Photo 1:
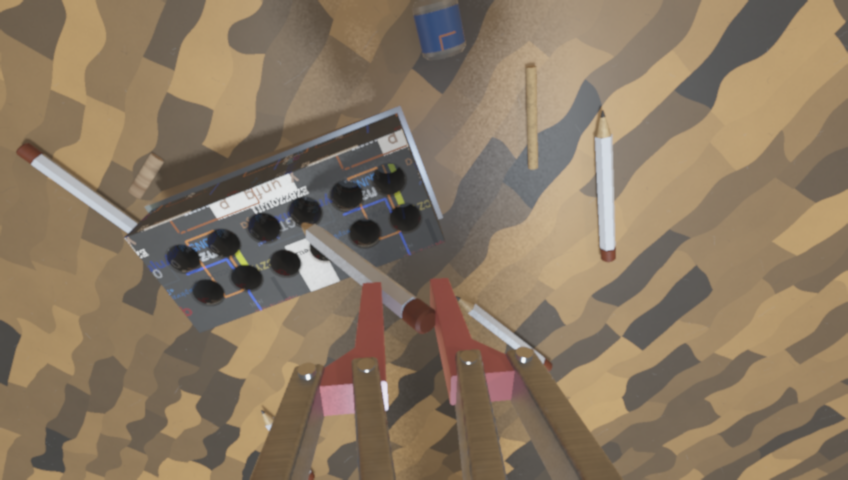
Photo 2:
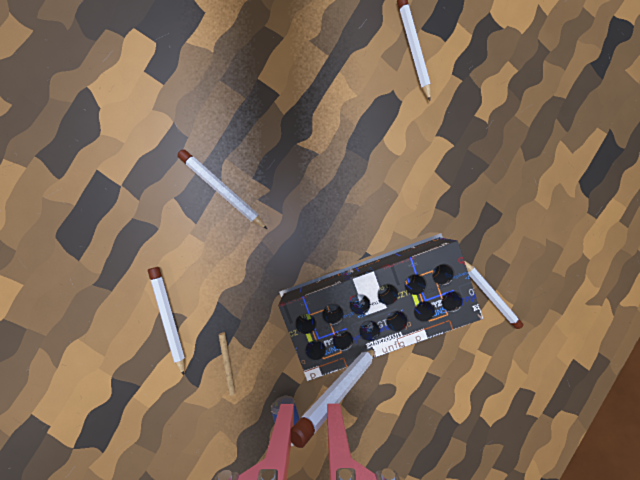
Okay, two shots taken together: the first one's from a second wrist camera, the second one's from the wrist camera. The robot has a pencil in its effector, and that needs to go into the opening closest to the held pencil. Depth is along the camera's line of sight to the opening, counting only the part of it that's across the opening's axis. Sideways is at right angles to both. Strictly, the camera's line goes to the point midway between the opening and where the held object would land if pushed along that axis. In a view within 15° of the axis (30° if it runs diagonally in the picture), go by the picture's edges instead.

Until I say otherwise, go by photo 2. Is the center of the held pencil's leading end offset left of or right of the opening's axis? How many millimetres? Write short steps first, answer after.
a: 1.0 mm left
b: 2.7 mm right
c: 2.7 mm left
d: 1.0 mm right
Leading end at [373, 349], opening at [370, 331]
Gap along the axis ≈ 21.8 mm
Pushed straight in, it lands at [368, 336]
Its miss has a component of 3.4 px left
Scale that way ≈ 1.25 px/mm
Offset = 3.4 / 1.25 = 2.7 mm
Answer: c
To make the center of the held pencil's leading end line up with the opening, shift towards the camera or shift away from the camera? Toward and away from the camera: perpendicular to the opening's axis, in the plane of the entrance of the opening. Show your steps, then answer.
Photo 2: leading end at [373, 349], opening at [370, 331]
Photo 1: leading end at [300, 223], opening at [305, 212]
Let g be the gap along the axis, d the offset away from photo 2's camera, and s the offset to the right in photo 2
s ≈ -2.7 mm
In photo 2 it looks 12.3 mm out along the axis: 0.41 g + 0.91 d + 0.01 s = 12.3
In photo 1 it looks 5.3 mm out along the axis: 0.43 g - 0.65 d + 0.62 s = 5.3
Solving: g = 21.8 mm, d = 3.7 mm
Answer: Towards
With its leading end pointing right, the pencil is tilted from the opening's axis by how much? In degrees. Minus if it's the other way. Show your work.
Leading end at [373, 349]
50 mm back along its center line: [342, 385]
If it were straight, that would be at [391, 391]
The difference has a component of 43.1 px left
At about 1.77 px/mm, that's 43.1 / 1.77 = 24.4 mm
Its back end leans asin(24.4 / 50) = 29° that way, so its leading end points right
Answer: 29
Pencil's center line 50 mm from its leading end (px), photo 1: [355, 265]
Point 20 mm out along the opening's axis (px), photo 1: [300, 229]
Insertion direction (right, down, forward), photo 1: [-0.11, -0.47, 0.88]
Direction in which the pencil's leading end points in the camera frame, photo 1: [-0.61, -0.36, 0.70]
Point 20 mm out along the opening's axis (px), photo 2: [375, 342]
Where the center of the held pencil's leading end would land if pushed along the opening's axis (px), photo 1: [306, 204]
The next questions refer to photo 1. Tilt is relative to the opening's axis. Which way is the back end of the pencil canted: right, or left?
It's canted right.
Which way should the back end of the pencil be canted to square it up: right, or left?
It should be canted left.
